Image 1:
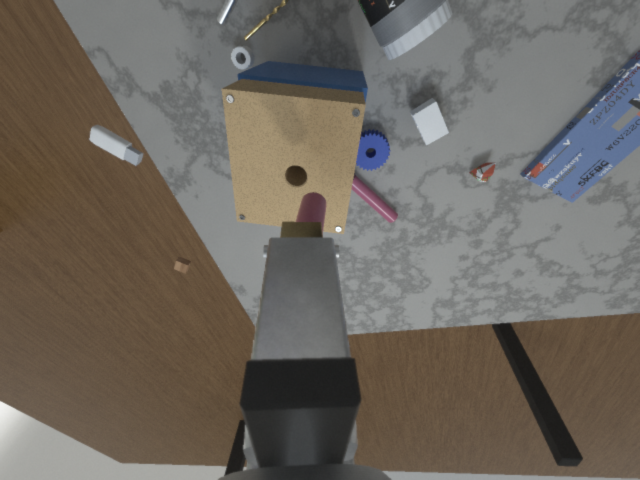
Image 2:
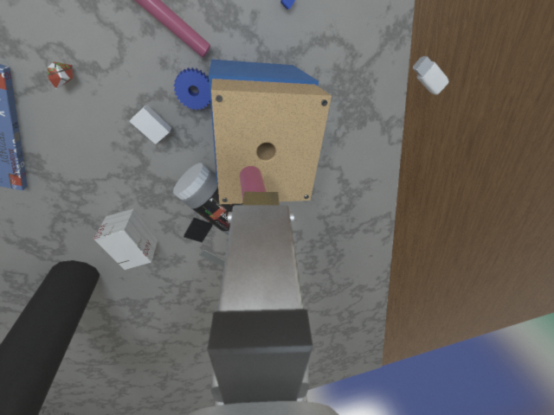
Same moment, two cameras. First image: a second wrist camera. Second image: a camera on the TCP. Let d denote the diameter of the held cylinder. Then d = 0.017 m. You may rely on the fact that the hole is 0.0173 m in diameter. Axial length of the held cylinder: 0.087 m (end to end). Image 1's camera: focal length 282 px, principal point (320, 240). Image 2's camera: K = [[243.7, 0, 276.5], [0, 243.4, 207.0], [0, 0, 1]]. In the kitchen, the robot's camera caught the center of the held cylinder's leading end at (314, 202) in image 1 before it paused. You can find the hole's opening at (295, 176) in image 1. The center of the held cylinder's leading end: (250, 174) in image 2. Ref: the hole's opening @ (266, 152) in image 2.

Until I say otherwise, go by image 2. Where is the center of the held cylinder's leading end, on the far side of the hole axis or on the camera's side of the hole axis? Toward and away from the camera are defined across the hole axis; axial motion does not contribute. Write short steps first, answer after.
Image 2: leading end at (250, 174), hole at (266, 152)
Image 1: leading end at (314, 202), hole at (295, 176)
Let g be the gap along the axis, d the offset away from image 2's camera, and s the offset to the right in image 2
s ≈ -17.7 mm
In image 2 it looks 11.8 mm out along the axis: 0.44 g + 0.89 d + 0.08 s = 11.8
In image 1 it looks 11.4 mm out along the axis: 0.44 g - 0.75 d + 0.48 s = 11.4
Solving: g = 38.3 mm, d = -4.1 mm
So: camera's side

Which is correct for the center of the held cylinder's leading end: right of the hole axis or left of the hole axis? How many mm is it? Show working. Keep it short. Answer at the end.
Leading end at (250, 174), hole at (266, 152)
Gap along the axis ≈ 38.2 mm
Pushed straight in, it lands at (246, 153)
Its miss has a component of 19.9 px left
Scale that way ≈ 1.12 px/mm
Offset = 19.9 / 1.12 = 17.8 mm
So: 17.8 mm left
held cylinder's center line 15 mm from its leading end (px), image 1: (311, 214)
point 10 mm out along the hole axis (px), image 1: (293, 182)
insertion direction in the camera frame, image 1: [0.09, -0.60, 0.79]
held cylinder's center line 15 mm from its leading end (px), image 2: (252, 185)
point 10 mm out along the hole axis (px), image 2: (268, 157)
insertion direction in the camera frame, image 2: [-0.19, -0.60, 0.78]
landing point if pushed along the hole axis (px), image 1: (319, 177)

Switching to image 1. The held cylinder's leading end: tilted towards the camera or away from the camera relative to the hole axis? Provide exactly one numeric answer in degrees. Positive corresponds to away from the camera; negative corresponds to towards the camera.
0

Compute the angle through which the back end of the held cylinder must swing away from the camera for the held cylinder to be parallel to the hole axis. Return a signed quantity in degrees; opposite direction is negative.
0
